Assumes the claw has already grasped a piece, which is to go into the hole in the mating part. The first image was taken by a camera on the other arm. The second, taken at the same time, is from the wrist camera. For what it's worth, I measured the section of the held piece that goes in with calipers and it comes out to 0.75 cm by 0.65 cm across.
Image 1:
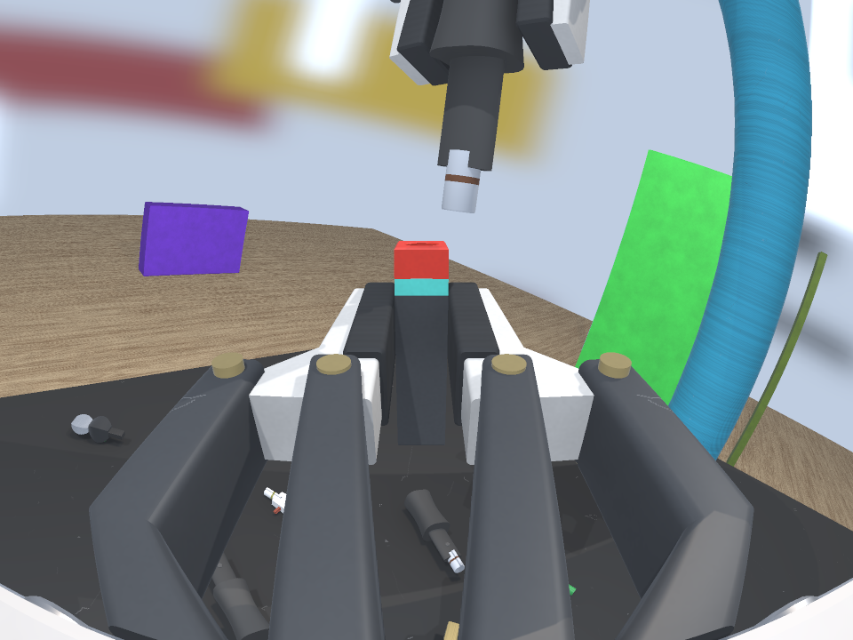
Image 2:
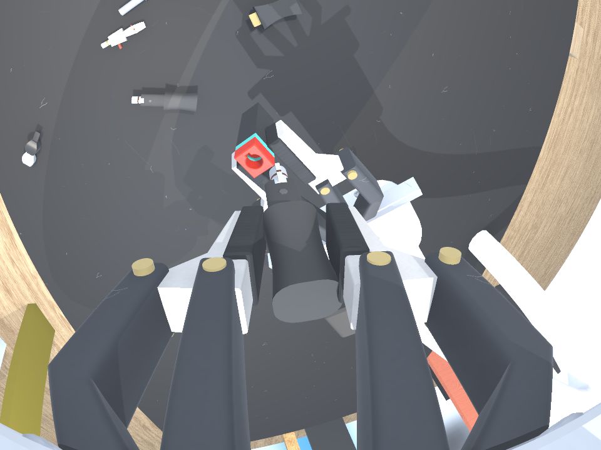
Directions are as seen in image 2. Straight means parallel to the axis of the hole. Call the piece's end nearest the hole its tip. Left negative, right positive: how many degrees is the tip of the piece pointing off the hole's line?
-5°

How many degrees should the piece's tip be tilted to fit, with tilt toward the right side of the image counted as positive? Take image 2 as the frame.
5°

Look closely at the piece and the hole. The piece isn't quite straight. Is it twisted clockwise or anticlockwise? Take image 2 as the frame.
clockwise

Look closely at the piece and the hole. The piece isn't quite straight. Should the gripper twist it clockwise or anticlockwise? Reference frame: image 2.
anticlockwise

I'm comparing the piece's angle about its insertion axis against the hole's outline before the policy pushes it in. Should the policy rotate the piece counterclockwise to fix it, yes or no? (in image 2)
Yes.

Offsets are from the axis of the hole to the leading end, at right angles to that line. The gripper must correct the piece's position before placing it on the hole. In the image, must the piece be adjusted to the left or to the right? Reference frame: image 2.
To the left

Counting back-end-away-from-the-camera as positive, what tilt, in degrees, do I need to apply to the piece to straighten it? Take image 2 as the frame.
4 degrees

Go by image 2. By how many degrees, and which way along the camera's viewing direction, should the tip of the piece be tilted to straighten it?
4° toward the camera

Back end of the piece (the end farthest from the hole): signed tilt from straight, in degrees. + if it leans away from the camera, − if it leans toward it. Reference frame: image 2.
-4°
